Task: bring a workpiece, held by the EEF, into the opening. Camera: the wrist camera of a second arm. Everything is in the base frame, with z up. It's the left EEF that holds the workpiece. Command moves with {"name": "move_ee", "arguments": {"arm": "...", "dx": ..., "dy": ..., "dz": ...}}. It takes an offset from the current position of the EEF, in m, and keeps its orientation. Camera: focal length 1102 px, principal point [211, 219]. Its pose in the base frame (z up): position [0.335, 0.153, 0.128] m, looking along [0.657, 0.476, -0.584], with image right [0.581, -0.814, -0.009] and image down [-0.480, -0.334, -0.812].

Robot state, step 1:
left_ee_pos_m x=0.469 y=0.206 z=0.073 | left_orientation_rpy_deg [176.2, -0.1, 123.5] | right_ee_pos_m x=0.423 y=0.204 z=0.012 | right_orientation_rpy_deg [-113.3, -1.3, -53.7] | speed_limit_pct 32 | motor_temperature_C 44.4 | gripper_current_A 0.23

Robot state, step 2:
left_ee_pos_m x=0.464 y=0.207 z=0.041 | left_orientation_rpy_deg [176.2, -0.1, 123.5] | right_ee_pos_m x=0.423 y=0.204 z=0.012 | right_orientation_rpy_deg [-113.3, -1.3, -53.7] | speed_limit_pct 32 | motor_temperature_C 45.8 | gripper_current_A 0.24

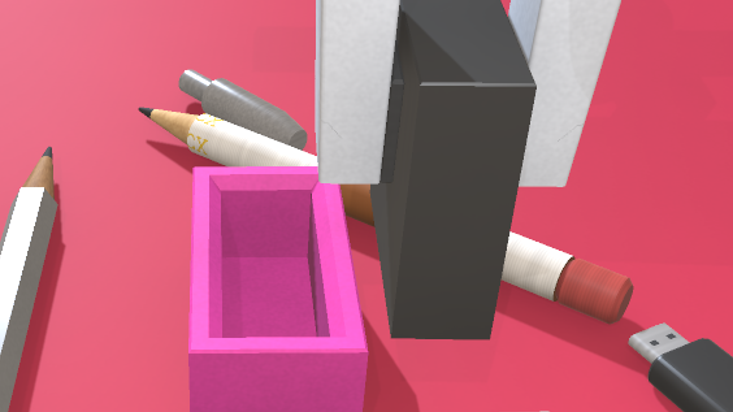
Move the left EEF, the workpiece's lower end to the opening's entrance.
{"name": "move_ee", "arguments": {"arm": "left", "dx": -0.009, "dy": 0.022, "dz": -0.001}}
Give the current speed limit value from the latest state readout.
32%
